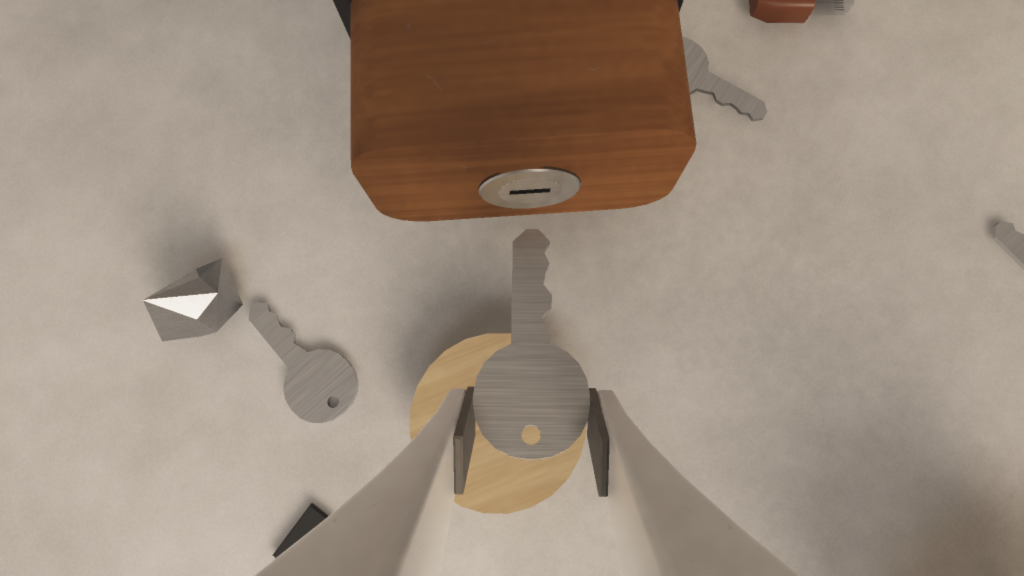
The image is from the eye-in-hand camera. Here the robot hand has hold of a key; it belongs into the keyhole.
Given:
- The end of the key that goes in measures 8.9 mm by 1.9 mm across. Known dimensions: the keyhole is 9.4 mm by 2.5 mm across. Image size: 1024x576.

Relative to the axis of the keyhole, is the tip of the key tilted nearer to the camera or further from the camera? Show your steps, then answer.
If it were straight, the key would be seen about 72° from end-on
It's seen about 68° from end-on
Its tail end leans 72 - 68 = 4° nearer to the camera, so its tip points further from the camera
Final answer: Further
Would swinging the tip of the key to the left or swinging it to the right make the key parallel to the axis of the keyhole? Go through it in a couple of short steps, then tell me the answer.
Tip at (532,230)
50 mm back along its center line: (530,457)
If it were straight, that would be at (548,457)
The difference has a component of 17.0 px to the left
At about 4.82 px/mm, that's 17.0 / 4.82 = 3.5 mm
Its tail end leans asin(3.5 / 50) = 4° that way, so its tip points to the right
Final answer: Left
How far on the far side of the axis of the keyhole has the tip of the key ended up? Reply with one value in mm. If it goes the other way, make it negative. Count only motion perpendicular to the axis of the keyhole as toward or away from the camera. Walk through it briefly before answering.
Tip at (532,230), keyhole at (529,191)
Gap along the axis ≈ 9.5 mm
Pushed straight in, it lands at (529,191)
Its miss has a component of 0.1 px further from the camera
Scale that way ≈ 1.6 px/mm
Offset = 0.1 / 1.6 = 0.1 mm
Final answer: 0.1
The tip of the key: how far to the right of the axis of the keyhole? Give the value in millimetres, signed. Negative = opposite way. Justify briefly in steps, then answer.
Tip at (532,230), keyhole at (529,191)
Gap along the axis ≈ 9.5 mm
Pushed straight in, it lands at (529,191)
Its miss has a component of 0.0 px to the left
Scale that way ≈ 4.34 px/mm
Offset = 0.0 / 4.34 = 0.0 mm
Final answer: 0.0
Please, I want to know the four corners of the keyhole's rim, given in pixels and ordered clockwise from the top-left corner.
(509,190), (550,187), (550,192), (509,194)
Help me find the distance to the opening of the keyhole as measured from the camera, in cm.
15.1 cm
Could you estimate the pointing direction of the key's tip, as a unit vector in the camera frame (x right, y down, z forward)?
[0.02, -0.96, 0.29]
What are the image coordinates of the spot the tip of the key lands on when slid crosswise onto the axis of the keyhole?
(532,230)
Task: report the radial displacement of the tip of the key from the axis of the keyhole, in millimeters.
0.1 mm
